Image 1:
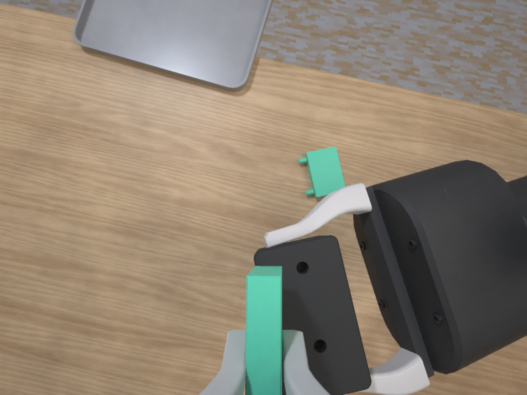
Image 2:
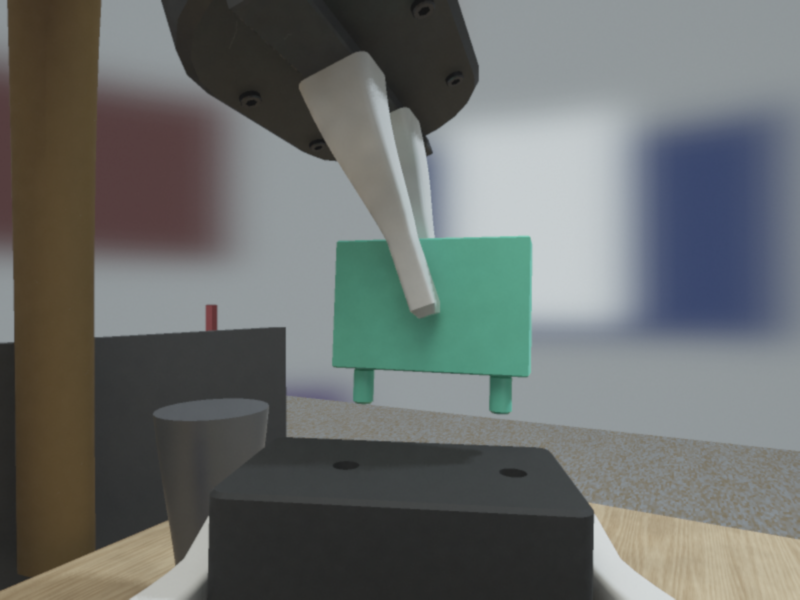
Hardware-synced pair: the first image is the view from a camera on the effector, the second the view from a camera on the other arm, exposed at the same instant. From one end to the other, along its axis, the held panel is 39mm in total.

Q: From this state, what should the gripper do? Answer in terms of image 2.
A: Swing the held panel's rear end 3 deg nearer to the camera, pivoting on its leading end. Turn it 13 deg anticlockwise, as seen from its rear end. Shift the held panel 18.4 mm nearer to the camera. Then guide it straight in.
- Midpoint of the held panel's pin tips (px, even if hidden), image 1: (269, 322)
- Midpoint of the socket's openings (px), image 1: (311, 306)
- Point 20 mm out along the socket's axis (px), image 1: (318, 317)
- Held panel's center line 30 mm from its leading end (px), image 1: (265, 347)
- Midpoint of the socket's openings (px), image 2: (428, 469)
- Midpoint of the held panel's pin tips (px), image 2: (428, 408)
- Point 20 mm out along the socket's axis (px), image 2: (430, 368)
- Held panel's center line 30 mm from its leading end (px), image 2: (432, 280)
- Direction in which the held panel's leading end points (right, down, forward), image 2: [-0.03, 1.00, -0.06]
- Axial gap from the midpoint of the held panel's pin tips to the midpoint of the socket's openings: 8.3 mm
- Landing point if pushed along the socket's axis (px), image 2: (428, 443)
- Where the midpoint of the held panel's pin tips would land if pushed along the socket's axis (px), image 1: (269, 317)

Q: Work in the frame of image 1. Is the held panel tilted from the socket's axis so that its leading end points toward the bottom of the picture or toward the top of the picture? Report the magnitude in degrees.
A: 0 deg
